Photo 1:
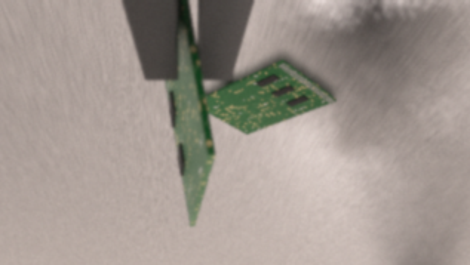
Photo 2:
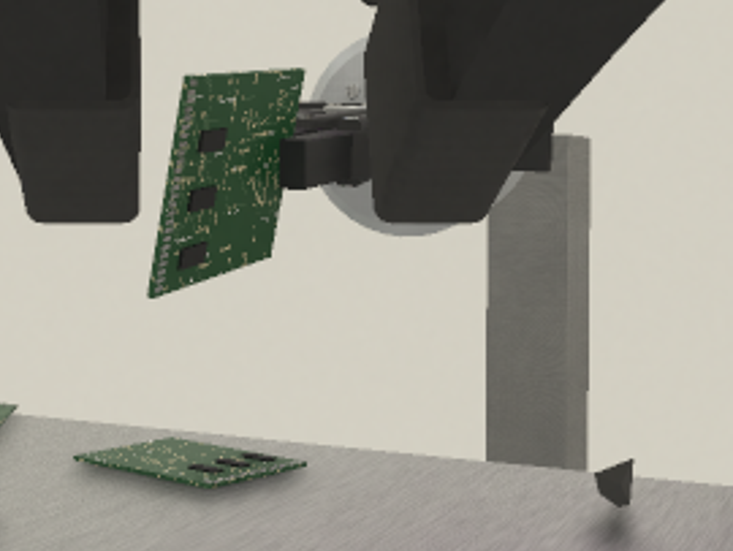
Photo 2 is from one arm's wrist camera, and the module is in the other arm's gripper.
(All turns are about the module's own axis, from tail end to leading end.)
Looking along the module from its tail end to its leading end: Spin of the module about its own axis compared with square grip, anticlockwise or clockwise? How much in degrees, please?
10 degrees anticlockwise
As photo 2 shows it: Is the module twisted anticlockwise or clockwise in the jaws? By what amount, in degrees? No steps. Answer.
10 degrees clockwise
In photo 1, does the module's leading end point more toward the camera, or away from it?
Away
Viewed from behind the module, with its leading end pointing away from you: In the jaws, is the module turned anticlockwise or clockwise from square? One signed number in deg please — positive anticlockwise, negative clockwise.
10
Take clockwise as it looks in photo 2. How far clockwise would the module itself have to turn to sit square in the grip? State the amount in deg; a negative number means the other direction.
-10
